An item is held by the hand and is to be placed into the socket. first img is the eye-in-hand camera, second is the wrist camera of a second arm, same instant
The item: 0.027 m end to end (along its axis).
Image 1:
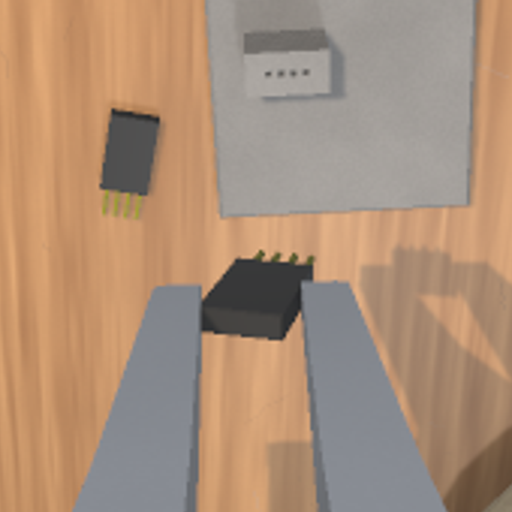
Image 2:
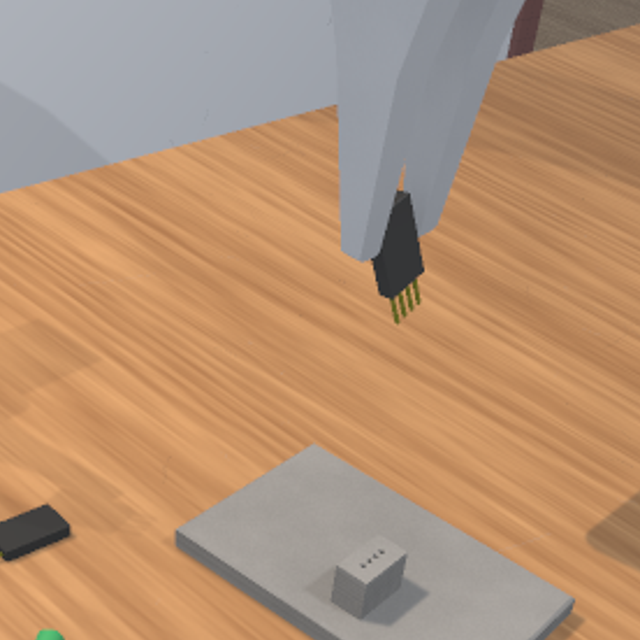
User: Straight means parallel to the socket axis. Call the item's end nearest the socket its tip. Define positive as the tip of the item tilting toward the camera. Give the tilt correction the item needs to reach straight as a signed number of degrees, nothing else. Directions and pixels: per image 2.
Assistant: 7

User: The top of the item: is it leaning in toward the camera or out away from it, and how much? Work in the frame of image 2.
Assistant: In toward the camera, 7 degrees

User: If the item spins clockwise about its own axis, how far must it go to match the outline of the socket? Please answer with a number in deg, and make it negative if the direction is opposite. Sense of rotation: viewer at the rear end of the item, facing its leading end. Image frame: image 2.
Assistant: -1

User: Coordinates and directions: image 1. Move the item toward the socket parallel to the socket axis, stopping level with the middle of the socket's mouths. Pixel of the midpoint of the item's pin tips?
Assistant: x=271, y=71

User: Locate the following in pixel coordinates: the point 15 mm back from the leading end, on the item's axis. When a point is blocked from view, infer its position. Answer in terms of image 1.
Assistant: x=262, y=291

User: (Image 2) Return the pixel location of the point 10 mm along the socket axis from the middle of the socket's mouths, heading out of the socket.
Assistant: x=378, y=528

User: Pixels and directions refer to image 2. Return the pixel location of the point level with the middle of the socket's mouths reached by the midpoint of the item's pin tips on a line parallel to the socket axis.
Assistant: x=362, y=562

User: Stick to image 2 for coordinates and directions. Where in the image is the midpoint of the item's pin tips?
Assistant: x=408, y=313

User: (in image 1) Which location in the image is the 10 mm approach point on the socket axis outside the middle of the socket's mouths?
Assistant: x=289, y=93

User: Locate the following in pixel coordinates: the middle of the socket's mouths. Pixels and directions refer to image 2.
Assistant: x=372, y=558

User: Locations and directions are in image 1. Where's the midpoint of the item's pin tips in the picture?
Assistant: x=287, y=255

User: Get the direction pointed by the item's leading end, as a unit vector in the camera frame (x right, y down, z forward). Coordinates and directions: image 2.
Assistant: [0.17, 0.71, 0.68]

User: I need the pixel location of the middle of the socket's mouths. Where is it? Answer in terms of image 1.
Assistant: x=287, y=73

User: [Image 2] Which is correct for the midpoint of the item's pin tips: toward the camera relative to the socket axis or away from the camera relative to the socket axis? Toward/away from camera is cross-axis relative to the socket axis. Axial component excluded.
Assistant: Toward

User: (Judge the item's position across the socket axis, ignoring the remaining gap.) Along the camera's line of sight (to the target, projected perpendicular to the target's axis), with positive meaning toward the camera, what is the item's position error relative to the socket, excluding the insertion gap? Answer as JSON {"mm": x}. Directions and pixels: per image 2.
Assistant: {"mm": 2.3}

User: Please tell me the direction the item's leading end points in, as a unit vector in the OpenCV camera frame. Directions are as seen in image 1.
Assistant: [0.27, -0.22, 0.94]

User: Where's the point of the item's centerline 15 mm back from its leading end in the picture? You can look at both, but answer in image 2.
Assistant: x=396, y=253

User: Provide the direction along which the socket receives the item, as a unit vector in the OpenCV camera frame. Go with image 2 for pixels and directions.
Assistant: [-0.16, 0.77, 0.62]

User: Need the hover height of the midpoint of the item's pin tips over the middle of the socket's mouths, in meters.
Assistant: 0.0720
